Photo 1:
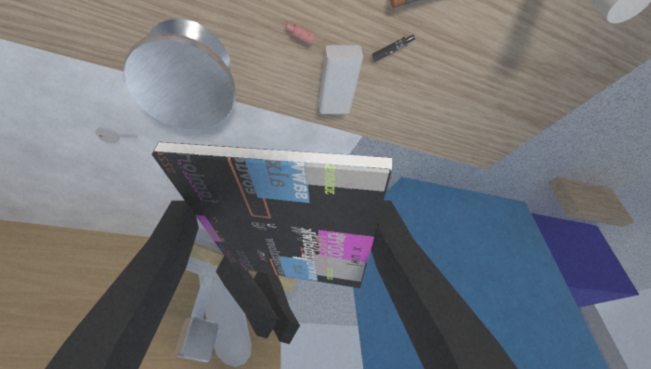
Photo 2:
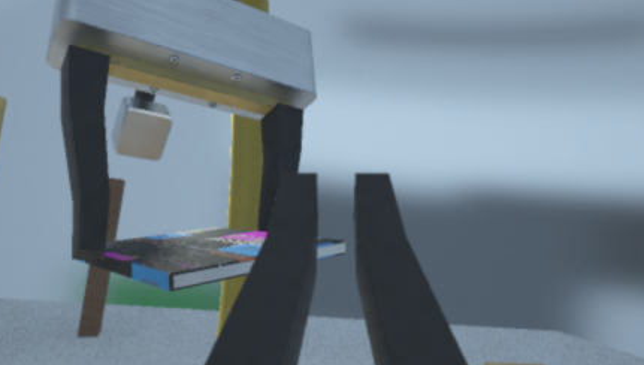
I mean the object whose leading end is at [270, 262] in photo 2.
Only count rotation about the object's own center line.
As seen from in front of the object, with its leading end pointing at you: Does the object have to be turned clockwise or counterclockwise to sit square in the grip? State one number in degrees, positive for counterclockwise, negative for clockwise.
-12
